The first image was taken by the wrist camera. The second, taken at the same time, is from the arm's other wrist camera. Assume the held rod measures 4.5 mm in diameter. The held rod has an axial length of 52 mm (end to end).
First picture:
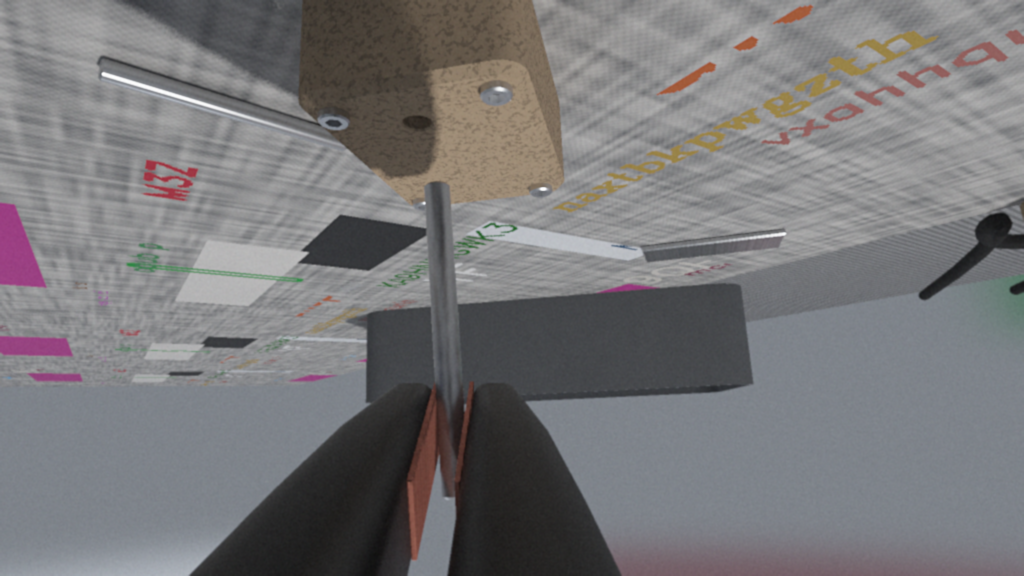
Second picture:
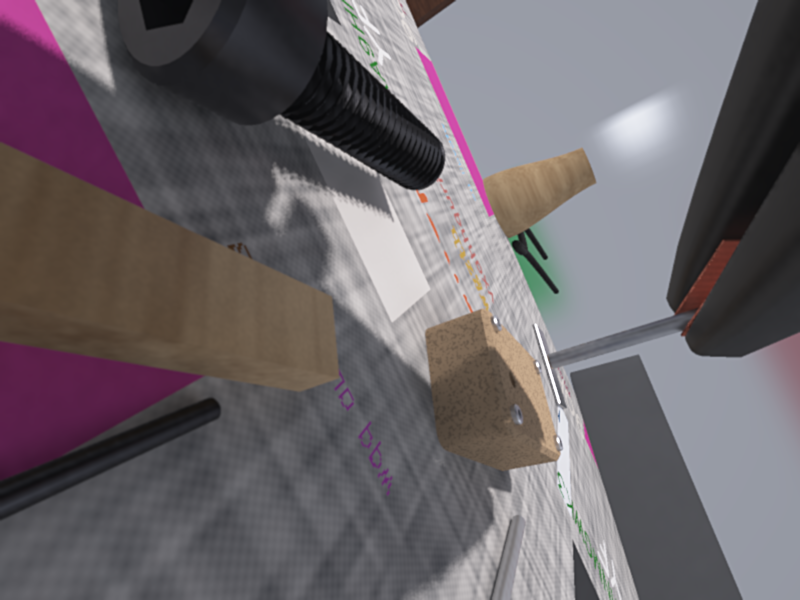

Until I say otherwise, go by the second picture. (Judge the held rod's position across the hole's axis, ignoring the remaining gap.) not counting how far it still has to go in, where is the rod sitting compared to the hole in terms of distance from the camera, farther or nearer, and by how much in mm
farther, 3 mm
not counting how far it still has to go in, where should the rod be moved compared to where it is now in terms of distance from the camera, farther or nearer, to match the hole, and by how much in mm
nearer, 3 mm
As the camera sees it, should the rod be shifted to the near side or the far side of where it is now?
the near side
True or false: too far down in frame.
False
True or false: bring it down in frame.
True
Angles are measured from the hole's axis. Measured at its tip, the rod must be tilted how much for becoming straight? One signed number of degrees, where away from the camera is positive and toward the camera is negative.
+2.9°
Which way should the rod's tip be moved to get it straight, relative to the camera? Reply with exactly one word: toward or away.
away
